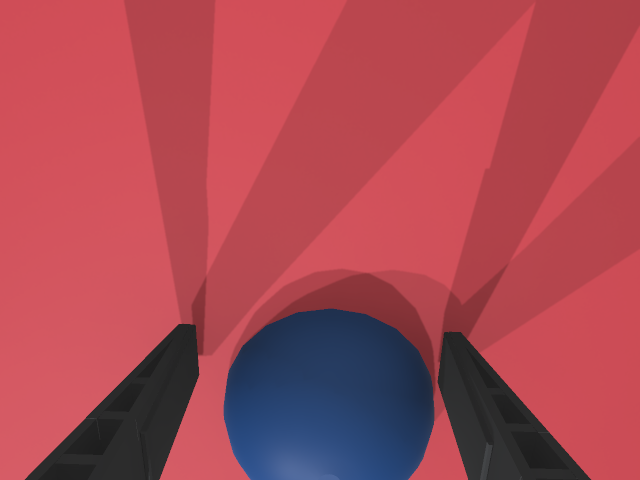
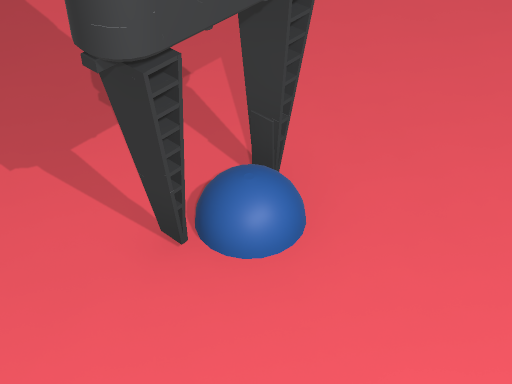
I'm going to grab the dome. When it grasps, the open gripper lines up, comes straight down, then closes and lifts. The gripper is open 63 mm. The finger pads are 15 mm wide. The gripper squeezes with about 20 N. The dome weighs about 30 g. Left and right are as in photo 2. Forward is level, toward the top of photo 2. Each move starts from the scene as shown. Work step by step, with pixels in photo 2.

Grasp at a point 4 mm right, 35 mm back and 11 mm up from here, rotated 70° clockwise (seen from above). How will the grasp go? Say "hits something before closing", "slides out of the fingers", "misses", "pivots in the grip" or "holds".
Open fingertips: (169, 217) and (288, 250)
Their height above the table: 14 mm
Way in: clear.
The fingers overlap it by 6 mm from their tips.
They meet a corner or a slope.
That's too steep for friction to hold.
Answer: slides out of the fingers

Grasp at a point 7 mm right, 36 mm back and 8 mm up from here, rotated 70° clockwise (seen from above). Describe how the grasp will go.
Open fingertips: (174, 222) and (293, 255)
Their height above the table: 12 mm
Way in: clear.
The fingers overlap it by 9 mm from their tips.
They only catch its edge, so the first finger pushes it aside.
Answer: A finger catches its edge, and pushes it aside.
